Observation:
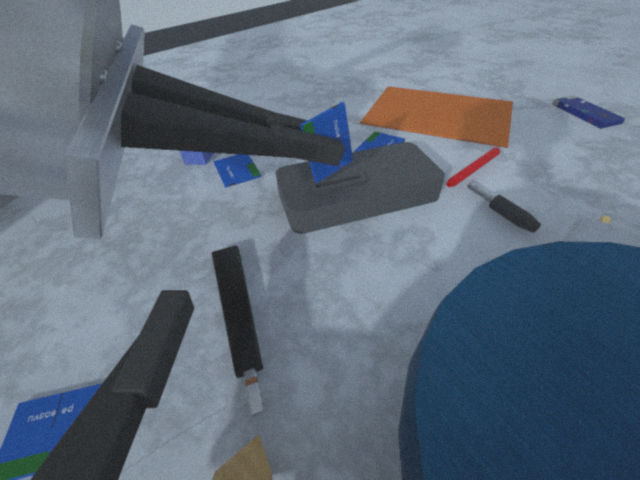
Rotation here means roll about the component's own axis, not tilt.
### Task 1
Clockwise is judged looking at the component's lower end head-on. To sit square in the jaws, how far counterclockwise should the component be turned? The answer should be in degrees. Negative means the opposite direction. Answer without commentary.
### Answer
+19
